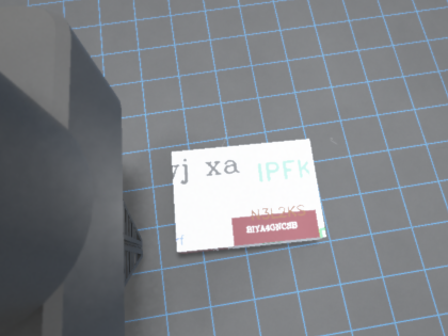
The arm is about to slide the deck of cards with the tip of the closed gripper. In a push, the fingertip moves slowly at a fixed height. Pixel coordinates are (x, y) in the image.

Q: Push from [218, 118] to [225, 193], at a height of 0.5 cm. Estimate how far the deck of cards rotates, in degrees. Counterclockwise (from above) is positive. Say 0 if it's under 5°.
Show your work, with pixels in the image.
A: In the image, it goes mostly down.
The center of mass is at [245, 196].
The push's line passes left of the center of mass.
Pushing down, left of the center of mass, turns it counterclockwise.
Answer: 19
